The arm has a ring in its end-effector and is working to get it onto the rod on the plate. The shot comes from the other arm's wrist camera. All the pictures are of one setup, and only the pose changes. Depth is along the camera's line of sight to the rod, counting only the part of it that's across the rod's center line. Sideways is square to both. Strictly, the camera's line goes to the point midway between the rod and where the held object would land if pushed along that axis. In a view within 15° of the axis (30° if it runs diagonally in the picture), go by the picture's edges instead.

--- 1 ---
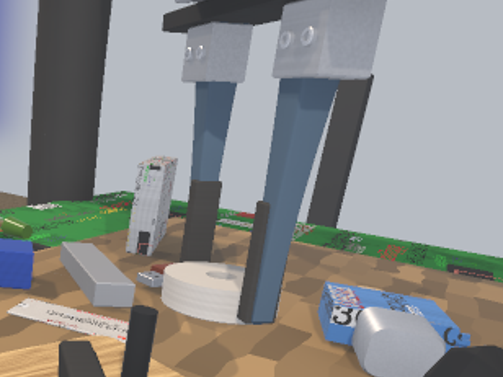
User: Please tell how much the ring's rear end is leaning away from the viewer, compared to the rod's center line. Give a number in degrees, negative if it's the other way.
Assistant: +0.9

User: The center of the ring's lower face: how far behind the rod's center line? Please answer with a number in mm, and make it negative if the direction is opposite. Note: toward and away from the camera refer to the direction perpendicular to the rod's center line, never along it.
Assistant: +9.8

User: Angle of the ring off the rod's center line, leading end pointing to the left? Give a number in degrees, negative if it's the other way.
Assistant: -3.1
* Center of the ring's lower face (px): (217, 305)
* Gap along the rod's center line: 2.6 mm

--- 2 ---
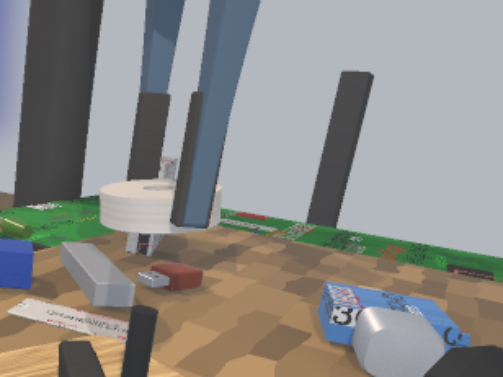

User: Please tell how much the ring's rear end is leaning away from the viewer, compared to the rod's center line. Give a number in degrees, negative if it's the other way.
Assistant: -2.8

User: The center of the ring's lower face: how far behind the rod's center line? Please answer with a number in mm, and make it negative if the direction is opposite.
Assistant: -0.1

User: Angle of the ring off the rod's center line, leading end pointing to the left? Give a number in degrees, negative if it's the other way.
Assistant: -7.9
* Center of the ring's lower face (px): (158, 220)
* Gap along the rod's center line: 28.0 mm

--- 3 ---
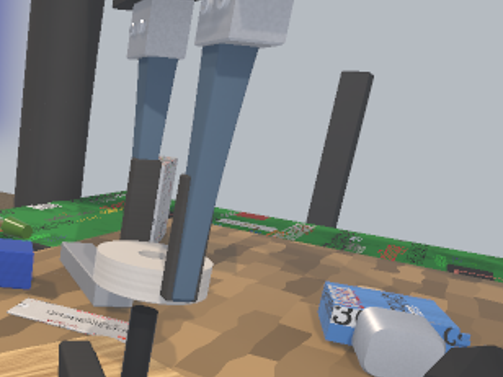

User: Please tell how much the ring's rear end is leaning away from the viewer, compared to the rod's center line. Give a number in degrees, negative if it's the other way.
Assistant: 0.0

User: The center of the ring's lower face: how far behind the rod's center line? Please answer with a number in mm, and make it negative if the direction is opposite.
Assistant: 0.0

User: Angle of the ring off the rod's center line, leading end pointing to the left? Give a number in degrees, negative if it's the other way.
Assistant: 0.0
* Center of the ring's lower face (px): (148, 285)
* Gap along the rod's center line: 7.9 mm

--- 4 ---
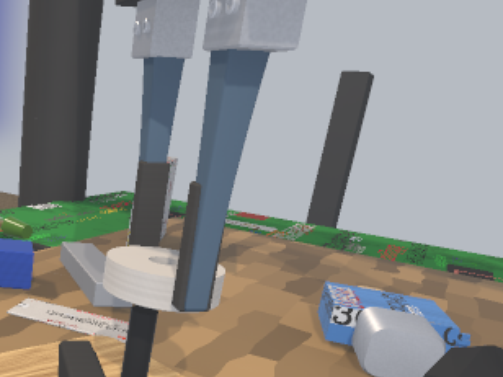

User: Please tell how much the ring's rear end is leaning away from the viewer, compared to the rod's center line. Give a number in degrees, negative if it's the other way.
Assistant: 0.0

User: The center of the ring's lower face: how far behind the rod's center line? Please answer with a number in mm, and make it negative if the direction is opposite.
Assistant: -2.6

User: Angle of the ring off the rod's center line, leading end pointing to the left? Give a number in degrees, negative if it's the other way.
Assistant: 0.0
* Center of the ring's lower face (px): (159, 292)
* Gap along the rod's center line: 7.2 mm

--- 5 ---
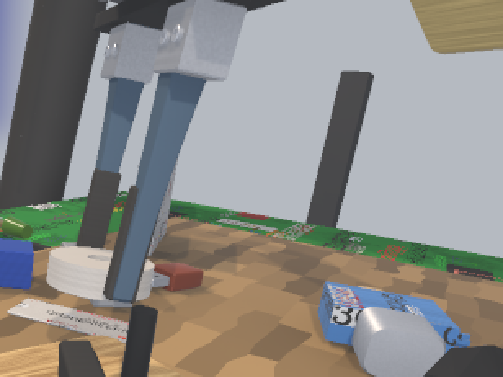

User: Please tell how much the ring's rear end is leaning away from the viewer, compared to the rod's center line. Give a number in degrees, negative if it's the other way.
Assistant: +3.1

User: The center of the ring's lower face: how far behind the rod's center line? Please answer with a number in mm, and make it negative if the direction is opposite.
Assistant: +10.4

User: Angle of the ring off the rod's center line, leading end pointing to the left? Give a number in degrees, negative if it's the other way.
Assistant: 0.0
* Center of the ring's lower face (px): (97, 286)
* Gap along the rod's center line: 1.8 mm

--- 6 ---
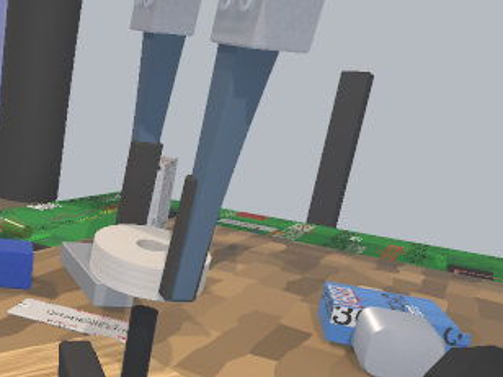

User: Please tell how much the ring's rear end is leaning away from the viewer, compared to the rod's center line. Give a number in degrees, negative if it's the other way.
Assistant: -7.9

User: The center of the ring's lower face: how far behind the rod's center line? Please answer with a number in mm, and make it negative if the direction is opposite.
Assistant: -0.9

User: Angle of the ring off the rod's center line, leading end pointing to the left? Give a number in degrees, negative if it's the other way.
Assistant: +3.1
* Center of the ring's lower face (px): (145, 274)
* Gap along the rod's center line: 11.3 mm

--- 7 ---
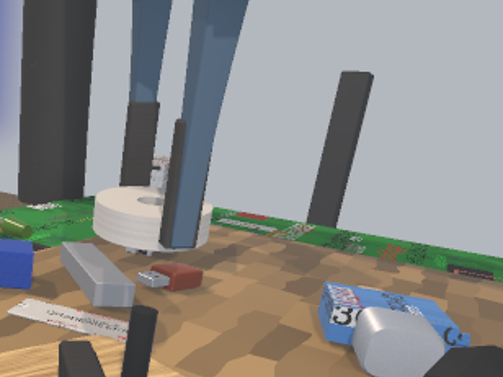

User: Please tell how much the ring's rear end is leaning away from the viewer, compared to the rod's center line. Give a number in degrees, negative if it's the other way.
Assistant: -7.0

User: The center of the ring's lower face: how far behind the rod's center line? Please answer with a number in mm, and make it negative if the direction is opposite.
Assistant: +3.2

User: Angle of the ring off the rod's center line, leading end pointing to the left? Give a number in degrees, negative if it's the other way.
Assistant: -1.4
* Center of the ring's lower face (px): (148, 231)
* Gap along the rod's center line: 23.6 mm

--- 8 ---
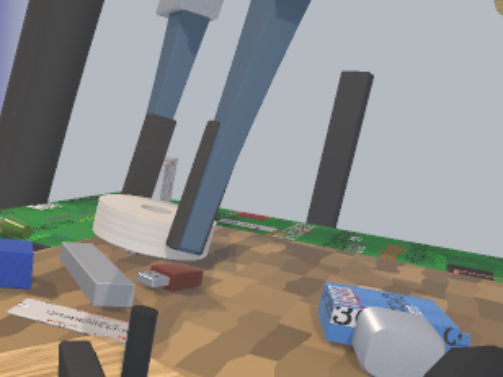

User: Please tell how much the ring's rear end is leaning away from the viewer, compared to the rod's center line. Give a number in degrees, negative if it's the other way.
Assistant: -1.3

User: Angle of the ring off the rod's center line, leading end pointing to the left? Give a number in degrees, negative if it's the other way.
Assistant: +5.2
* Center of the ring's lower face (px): (148, 240)
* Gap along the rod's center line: 21.7 mm
